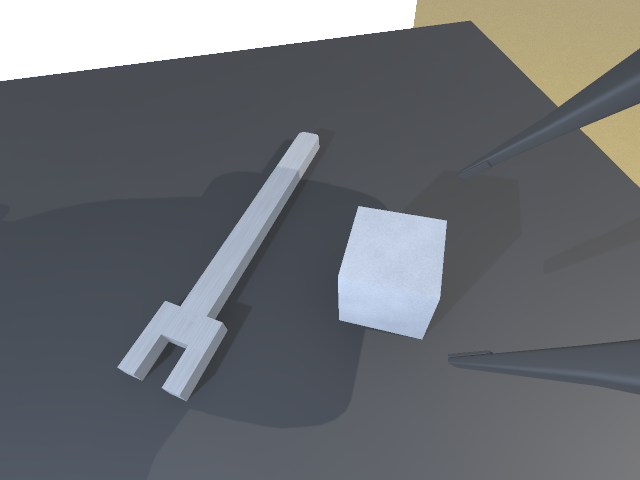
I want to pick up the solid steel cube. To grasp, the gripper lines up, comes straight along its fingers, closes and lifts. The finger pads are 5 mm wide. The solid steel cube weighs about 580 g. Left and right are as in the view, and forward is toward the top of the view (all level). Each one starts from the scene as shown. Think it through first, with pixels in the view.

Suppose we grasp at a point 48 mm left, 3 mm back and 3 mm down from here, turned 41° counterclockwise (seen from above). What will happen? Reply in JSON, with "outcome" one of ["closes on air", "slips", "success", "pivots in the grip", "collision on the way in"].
Open fingertips: [301, 197] and [404, 360]
Their height above the table: 42 mm
Way in: clear.
The fingers overlap it by 2 mm from their tips.
They meet a corner or a slope.
That's too steep for friction to hold.
Answer: {"outcome": "slips"}

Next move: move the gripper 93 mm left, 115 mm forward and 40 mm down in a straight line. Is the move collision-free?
Path of the gripper's tip: [456, 251] to [276, 159]
Height above the table: 45 mm to 5 mm
After 43 mm, a finger hits the solid steel cube at [396, 289].
Answer: No
